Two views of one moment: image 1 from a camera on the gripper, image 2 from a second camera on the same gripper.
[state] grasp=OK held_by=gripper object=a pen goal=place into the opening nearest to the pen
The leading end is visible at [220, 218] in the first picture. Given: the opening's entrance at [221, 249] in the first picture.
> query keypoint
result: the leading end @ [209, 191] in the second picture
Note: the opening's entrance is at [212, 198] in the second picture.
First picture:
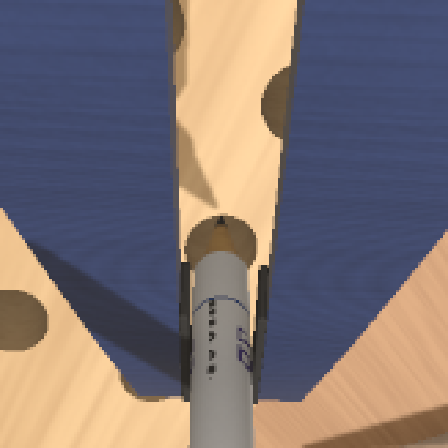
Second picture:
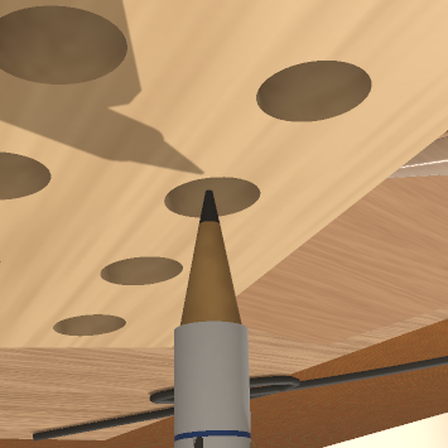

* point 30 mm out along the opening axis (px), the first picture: [243, 362]
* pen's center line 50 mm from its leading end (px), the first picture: [221, 438]
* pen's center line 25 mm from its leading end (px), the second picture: [212, 424]
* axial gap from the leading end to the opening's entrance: 1.8 mm
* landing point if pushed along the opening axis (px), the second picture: [207, 176]
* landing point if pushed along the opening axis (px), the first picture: [219, 212]
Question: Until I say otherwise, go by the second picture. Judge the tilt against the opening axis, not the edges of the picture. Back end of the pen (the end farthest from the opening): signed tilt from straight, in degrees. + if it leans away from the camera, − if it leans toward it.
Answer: 2°
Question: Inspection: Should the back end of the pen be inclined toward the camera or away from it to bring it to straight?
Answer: The back end should be inclined 2° toward the camera.
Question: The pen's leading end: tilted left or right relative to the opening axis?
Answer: right
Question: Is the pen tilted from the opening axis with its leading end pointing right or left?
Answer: right
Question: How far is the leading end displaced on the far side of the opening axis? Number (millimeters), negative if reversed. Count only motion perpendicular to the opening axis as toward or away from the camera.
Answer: -5.8
